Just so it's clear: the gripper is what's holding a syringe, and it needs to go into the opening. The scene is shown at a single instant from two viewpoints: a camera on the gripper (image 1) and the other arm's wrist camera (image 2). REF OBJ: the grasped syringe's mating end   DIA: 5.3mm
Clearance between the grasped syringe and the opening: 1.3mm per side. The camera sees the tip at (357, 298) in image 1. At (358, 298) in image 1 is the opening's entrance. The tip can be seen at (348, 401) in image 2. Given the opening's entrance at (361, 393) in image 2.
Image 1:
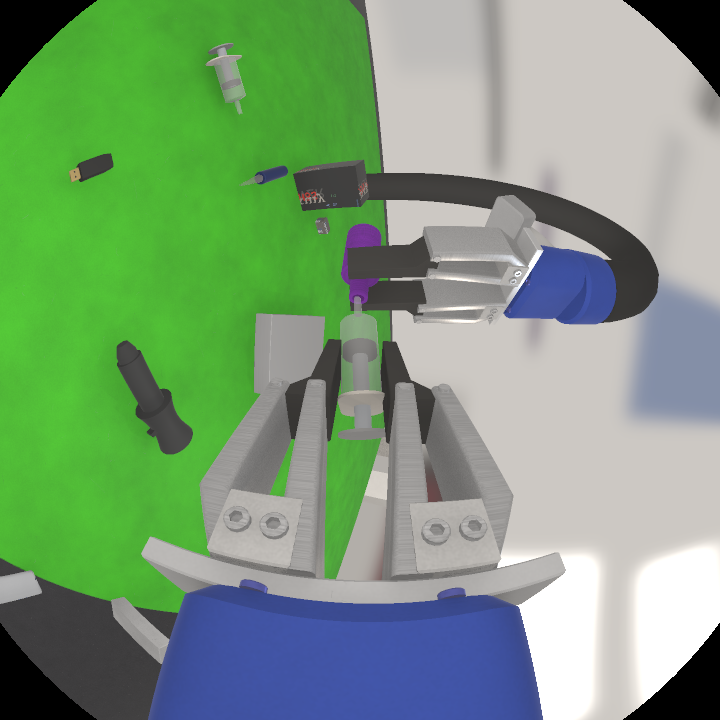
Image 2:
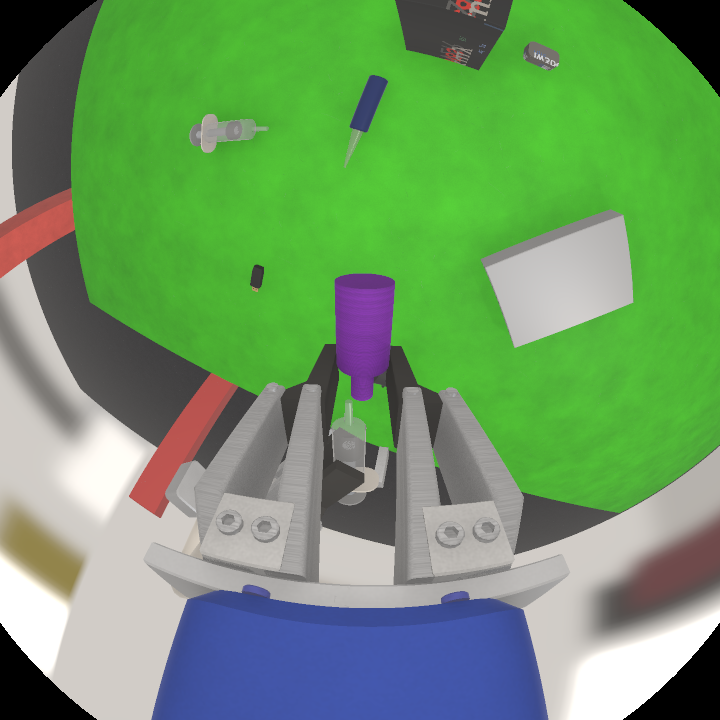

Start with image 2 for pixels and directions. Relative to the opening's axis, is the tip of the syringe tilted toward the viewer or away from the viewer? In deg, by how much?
Away, 6°

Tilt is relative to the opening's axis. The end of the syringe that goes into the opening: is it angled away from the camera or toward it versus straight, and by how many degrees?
Away from the camera, 6°

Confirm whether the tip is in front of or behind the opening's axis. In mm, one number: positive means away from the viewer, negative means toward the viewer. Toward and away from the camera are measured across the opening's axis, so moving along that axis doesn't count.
0

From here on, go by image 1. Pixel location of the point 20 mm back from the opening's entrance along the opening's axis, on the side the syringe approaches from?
(355, 324)

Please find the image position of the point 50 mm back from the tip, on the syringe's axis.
(360, 374)

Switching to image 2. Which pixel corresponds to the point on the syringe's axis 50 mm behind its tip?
(349, 462)

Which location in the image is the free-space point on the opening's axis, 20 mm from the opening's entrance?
(361, 419)

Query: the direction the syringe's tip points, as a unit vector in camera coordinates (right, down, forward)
[0.02, -0.91, -0.42]

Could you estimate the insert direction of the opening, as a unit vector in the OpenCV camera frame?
[0.02, -0.85, -0.52]

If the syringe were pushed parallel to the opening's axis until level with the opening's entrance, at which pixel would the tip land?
(348, 393)

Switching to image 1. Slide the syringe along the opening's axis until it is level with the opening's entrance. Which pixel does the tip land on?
(358, 291)
